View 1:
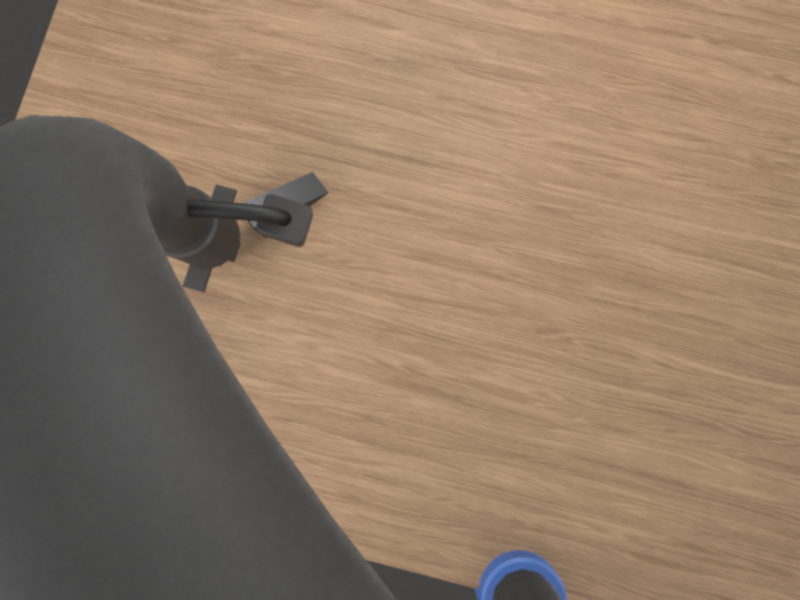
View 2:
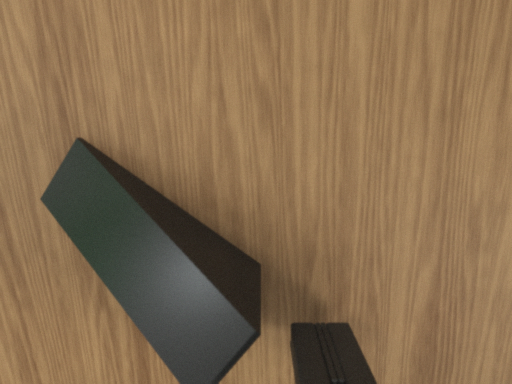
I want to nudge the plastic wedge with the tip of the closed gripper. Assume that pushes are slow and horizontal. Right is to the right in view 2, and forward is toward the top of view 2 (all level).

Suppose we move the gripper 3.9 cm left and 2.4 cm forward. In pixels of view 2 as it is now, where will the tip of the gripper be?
[228, 285]

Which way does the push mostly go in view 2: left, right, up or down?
left

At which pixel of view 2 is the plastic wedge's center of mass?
[169, 264]

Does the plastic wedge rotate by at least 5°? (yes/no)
no

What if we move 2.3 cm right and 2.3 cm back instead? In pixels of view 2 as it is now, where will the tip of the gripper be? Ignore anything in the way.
[368, 381]
